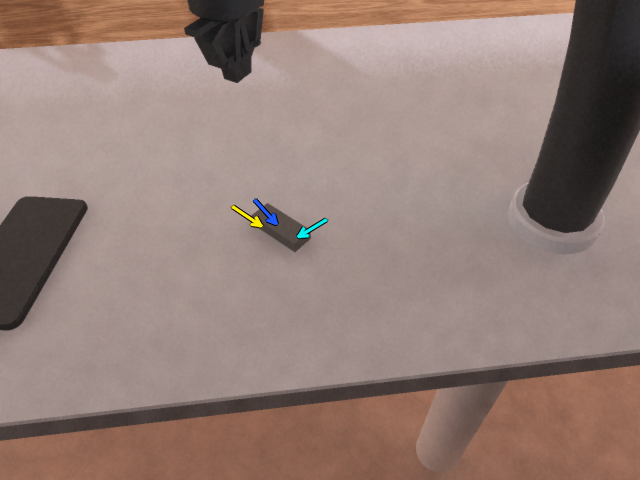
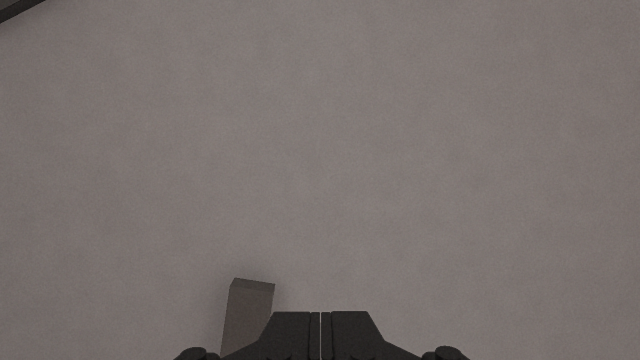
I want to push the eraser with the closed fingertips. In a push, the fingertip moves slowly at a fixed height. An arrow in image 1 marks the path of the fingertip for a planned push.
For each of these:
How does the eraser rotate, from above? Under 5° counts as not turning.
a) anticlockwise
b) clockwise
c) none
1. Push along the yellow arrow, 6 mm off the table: a
